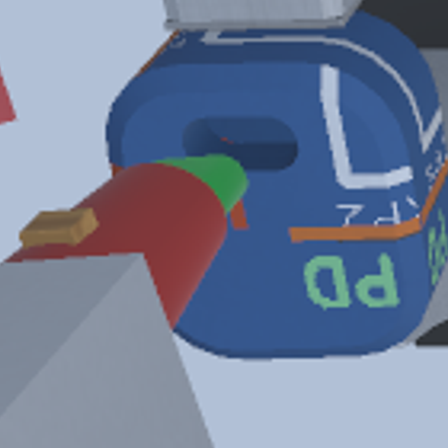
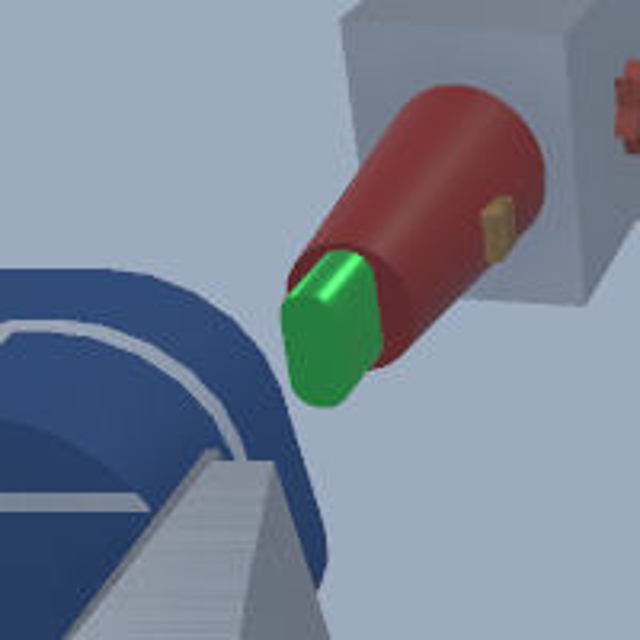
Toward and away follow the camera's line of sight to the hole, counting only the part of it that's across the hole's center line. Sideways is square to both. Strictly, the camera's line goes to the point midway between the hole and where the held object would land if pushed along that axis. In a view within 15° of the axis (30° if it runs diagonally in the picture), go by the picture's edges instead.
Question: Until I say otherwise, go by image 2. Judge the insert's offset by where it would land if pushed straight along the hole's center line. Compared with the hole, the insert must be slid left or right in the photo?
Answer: Left
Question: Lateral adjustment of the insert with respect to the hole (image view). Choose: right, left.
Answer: Left
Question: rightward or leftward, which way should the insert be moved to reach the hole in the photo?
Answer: leftward
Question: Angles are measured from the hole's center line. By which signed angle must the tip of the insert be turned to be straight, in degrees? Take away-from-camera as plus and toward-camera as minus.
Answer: +5°
